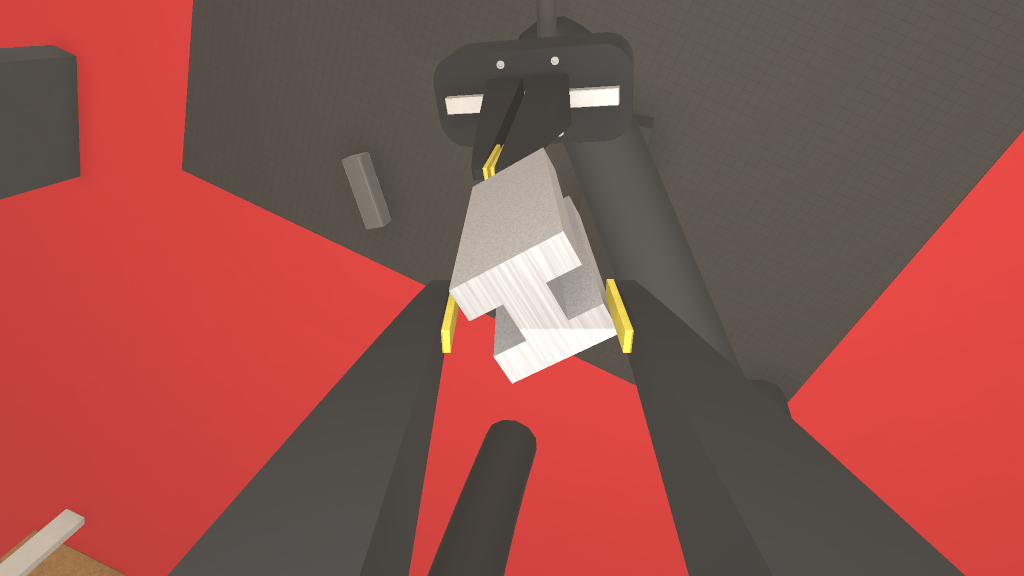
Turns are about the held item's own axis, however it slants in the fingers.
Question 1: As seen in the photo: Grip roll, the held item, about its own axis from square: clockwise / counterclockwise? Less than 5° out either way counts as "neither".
Counterclockwise

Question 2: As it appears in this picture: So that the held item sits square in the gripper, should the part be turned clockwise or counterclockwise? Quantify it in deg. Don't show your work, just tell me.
29° clockwise

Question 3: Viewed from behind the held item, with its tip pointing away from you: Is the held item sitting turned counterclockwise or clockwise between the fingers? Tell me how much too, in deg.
29° counterclockwise

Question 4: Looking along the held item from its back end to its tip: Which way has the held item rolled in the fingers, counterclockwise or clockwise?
Counterclockwise

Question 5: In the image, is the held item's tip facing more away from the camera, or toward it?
Away
